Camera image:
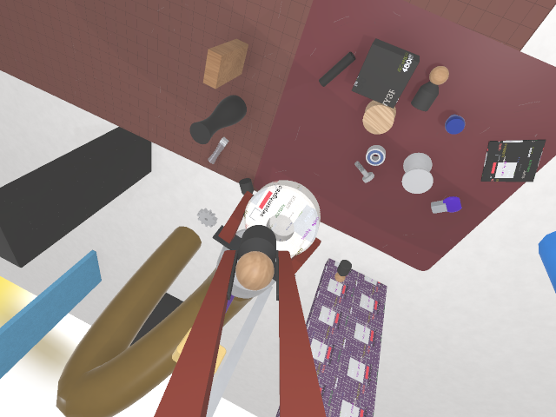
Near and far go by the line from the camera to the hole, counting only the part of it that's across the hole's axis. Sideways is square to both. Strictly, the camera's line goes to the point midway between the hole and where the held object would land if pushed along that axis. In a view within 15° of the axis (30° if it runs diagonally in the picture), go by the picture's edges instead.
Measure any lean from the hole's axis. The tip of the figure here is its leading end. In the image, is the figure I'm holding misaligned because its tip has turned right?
No
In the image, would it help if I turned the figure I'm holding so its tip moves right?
Yes
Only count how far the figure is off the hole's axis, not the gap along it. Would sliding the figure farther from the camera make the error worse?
No
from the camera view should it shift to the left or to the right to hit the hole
to the right
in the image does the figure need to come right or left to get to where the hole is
right
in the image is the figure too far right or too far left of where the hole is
too far left
